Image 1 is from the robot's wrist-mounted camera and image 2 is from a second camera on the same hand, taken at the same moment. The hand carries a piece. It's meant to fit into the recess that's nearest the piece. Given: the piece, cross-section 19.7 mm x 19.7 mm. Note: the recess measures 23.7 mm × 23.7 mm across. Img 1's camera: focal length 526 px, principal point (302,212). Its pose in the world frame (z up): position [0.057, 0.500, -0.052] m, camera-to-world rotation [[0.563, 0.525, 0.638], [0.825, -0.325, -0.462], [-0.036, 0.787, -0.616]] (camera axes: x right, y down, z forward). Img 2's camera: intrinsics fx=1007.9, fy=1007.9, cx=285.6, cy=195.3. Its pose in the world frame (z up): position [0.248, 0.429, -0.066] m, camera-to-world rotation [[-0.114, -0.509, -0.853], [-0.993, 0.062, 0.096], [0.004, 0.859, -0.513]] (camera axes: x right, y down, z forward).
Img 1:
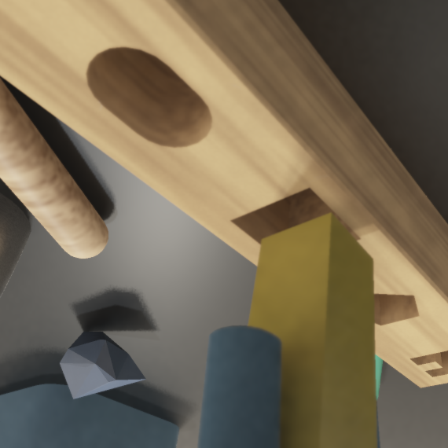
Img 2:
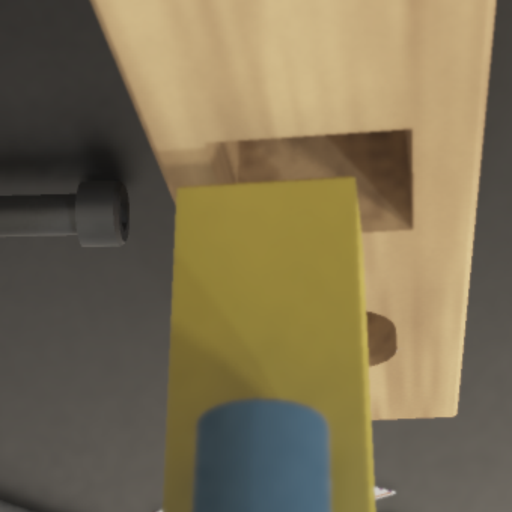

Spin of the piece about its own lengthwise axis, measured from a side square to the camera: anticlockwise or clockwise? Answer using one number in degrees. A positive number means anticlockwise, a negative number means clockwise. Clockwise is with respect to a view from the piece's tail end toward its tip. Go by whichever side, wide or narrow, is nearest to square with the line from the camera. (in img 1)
35.2
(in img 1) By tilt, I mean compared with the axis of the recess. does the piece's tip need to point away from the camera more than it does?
no
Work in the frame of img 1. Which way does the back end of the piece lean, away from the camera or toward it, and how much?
Toward the camera, 3.5 degrees.
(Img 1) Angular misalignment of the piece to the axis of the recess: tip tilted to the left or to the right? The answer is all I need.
right
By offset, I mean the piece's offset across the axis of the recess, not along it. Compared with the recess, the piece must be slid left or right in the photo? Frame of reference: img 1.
Left
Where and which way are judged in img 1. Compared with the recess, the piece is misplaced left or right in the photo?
Right
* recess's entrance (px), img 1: (296,229)
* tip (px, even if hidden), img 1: (318,247)
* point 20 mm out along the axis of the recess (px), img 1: (292,301)
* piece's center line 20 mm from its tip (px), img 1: (313,320)
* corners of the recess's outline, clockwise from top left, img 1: (229,220), (309,187), (361,239), (285,264)
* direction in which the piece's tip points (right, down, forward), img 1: [0.07, -0.75, 0.66]
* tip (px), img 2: (276,217)
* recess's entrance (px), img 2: (316,189)
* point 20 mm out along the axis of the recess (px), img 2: (320,340)
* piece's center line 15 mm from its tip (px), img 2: (276,338)
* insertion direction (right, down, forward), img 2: [0.00, -0.86, 0.51]
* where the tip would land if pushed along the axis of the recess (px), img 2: (276,179)
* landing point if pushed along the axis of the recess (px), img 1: (318,230)
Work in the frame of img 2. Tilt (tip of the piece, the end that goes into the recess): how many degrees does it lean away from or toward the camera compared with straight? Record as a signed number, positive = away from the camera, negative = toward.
-4.2°
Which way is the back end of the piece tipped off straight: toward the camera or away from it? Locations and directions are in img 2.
The back end is tipped away from the camera.
